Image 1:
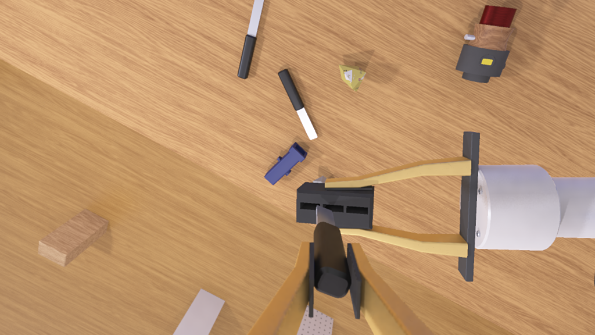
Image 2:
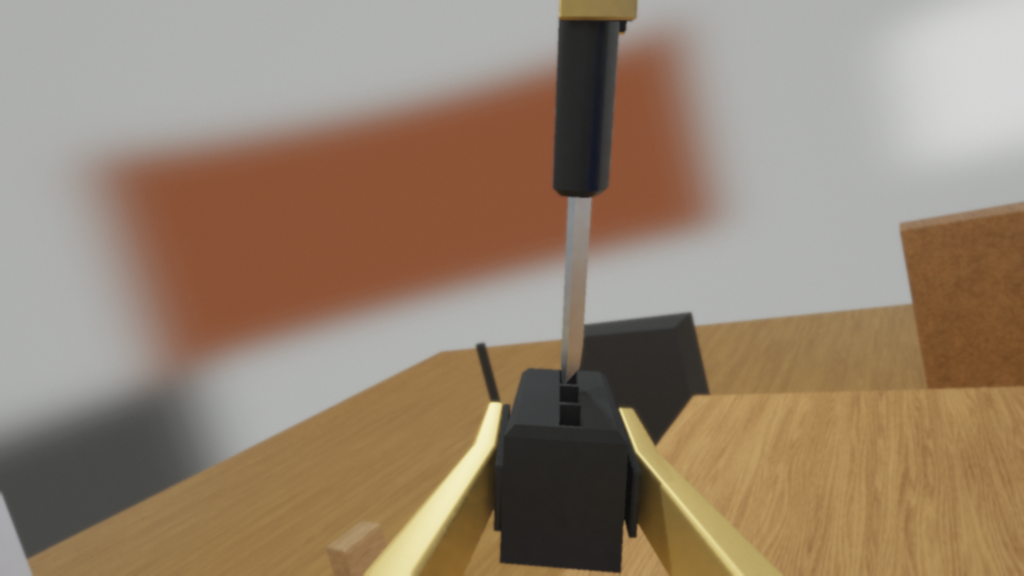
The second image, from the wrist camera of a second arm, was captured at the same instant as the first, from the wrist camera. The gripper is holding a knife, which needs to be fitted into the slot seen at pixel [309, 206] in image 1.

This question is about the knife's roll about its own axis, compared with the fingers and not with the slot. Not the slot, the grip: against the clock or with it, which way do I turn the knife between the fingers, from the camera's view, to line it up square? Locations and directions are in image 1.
against
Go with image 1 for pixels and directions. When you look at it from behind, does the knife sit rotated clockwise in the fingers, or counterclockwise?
clockwise
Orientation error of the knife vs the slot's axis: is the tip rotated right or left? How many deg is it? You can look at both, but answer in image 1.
left, 12 degrees
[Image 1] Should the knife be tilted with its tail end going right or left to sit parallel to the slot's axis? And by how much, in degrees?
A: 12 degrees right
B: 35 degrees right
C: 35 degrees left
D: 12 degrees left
D
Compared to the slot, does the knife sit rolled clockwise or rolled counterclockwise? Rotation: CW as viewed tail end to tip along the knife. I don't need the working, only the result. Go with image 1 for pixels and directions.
clockwise
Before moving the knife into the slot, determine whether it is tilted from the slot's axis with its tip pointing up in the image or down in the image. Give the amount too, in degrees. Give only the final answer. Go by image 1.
0 degrees
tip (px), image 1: (324, 208)
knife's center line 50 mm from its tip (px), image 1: (326, 229)
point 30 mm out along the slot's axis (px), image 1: (301, 216)
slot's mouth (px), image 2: (568, 377)
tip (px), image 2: (570, 375)
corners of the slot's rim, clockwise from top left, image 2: (559, 370), (576, 371), (578, 384), (559, 383)
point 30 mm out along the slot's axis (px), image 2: (572, 286)
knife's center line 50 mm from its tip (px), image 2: (579, 213)
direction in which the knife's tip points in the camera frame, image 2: [-0.02, 0.95, 0.30]
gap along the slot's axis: 4 mm
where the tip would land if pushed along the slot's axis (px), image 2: (570, 387)
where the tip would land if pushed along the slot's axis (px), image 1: (324, 207)
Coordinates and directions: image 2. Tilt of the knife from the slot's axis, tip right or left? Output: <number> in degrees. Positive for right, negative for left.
0
